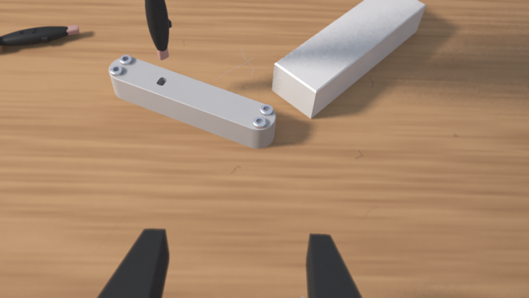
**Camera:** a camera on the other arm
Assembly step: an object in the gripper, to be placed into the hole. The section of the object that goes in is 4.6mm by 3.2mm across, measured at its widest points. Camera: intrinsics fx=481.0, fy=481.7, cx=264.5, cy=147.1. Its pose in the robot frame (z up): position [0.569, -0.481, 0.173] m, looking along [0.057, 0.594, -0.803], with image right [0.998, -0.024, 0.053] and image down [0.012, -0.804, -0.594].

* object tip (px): (163, 56)

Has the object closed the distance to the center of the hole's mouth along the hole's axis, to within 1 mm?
no
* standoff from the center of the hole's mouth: 1.1 cm
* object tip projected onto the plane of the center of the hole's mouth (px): (166, 74)
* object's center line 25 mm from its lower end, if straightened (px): (156, 10)

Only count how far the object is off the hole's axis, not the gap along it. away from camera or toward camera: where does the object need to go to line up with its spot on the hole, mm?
toward camera, 4 mm

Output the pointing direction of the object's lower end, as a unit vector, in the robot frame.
[0.00, 0.03, -1.00]

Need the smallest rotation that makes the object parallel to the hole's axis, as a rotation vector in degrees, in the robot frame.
[-1, 0, 0]

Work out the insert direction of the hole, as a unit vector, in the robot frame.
[0.00, 0.00, -1.00]

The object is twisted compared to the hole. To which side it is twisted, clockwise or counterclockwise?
Clockwise

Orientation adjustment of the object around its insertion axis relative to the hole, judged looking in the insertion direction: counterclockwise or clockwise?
counterclockwise

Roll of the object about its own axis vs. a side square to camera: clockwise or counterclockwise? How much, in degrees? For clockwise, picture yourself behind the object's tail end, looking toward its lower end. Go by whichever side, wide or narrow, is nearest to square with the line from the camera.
Hard to tell from this view: probably between 13° counterclockwise and 46° counterclockwise. A closer look or another angle would help.
